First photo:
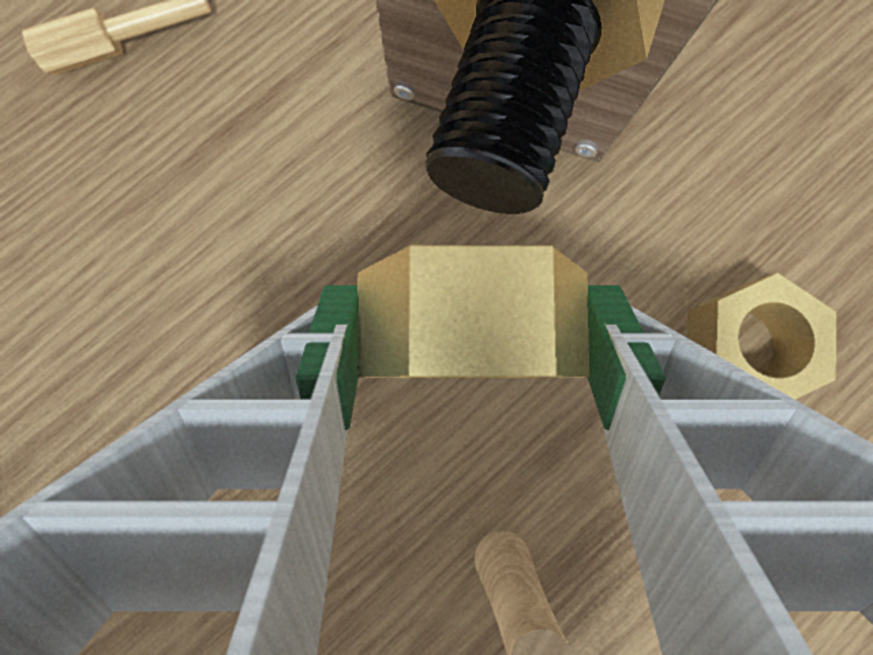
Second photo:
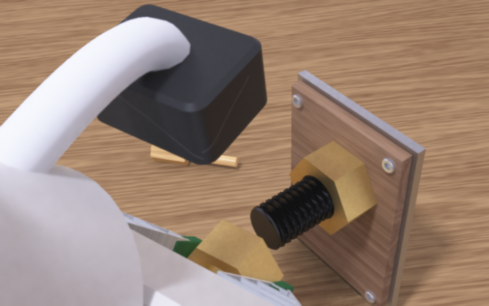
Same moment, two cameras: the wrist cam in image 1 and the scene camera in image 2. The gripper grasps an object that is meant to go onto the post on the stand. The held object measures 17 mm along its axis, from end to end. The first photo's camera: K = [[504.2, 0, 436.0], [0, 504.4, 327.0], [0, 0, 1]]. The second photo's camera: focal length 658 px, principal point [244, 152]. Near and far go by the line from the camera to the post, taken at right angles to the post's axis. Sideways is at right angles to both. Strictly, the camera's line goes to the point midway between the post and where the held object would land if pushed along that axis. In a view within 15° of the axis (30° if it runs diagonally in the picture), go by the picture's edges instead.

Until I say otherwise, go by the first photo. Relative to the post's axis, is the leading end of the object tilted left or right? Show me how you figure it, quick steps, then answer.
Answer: Leading end at [472, 271]
10 mm back along its center line: [473, 332]
If it were straight, that would be at [453, 329]
The difference has a component of 20.0 px right
At about 6.29 px/mm, that's 20.0 / 6.29 = 3.2 mm
Its tail end leans asin(3.2 / 10) = 19° that way, so its leading end points left
=> Left
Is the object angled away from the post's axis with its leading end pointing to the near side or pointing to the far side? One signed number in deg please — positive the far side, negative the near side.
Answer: 0
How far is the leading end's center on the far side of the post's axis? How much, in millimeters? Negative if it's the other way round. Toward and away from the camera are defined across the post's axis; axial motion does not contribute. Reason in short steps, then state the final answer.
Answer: The first photo: leading end at [472, 271], post at [481, 187]
The second photo: leading end at [244, 255], post at [263, 229]
Let g be the gap along the axis, d the offset away from the first photo's camera, and s the offset to the right in the first photo
s ≈ 2.8 mm
In the first photo it looks 12.7 mm out along the axis: 0.92 g + 0.38 d - 0.01 s = 12.7
In the second photo it looks 4.6 mm across the axis (down is positive): 0.57 d + 0.82 s = 4.6
Solving: g = 12.2 mm, d = 4.0 mm
=> +4.0
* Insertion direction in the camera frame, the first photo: [0.32, -0.94, 0.11]
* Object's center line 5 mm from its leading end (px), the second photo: [237, 263]
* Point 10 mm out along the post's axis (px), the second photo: [244, 241]
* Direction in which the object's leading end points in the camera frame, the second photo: [0.56, -0.57, 0.60]
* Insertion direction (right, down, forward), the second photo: [0.80, -0.43, 0.43]
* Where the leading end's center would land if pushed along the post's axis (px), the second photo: [268, 240]
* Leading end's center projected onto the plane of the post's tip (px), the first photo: [495, 202]
